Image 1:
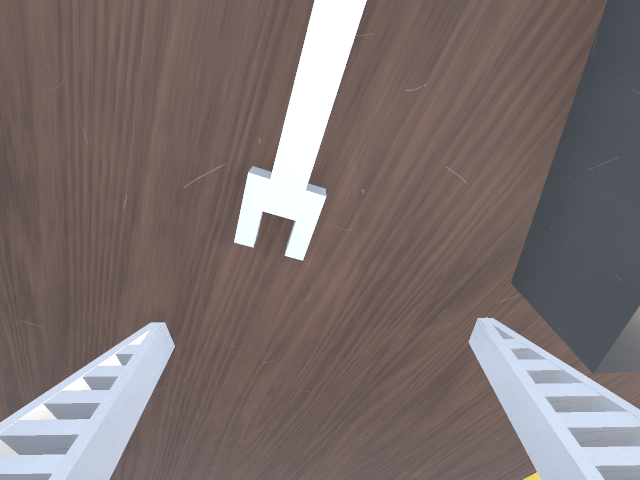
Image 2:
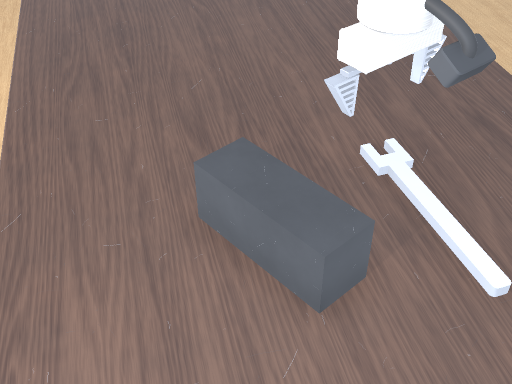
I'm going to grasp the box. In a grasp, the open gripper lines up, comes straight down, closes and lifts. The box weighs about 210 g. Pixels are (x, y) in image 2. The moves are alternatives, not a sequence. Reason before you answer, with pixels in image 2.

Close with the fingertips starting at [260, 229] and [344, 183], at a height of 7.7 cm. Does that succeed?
Way in: clear.
Between the pads: nothing. They close 0.3 cm short of it.
Answer: No.

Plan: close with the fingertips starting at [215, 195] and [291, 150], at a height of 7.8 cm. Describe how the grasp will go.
Way in: clear.
Between the pads: nothing. They close 0.4 cm short of it.
Answer: The fingers miss it, and close on air.
